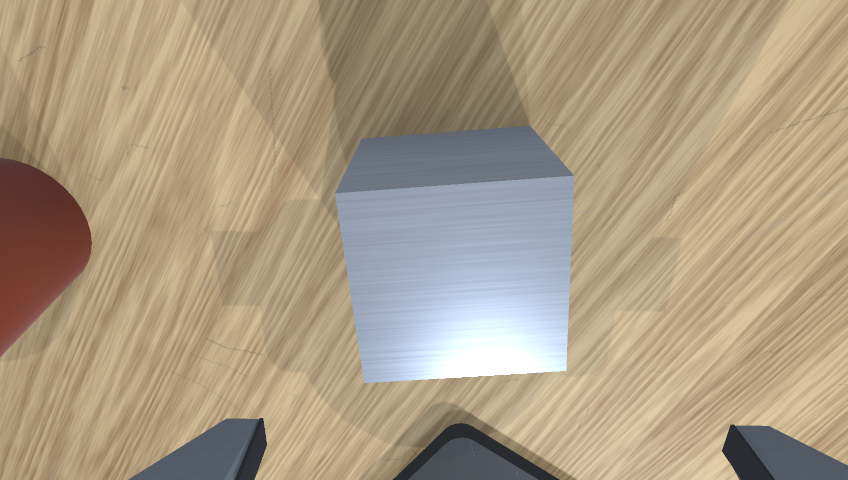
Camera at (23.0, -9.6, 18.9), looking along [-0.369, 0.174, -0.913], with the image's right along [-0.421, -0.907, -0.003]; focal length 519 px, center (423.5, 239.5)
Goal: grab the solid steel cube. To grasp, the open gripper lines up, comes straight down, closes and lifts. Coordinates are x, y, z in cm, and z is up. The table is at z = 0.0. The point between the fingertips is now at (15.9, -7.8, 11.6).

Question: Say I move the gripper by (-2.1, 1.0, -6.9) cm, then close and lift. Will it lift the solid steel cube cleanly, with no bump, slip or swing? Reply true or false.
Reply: false

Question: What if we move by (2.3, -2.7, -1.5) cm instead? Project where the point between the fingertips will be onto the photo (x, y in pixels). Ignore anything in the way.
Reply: (575, 243)

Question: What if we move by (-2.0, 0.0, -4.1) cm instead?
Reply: (504, 371)
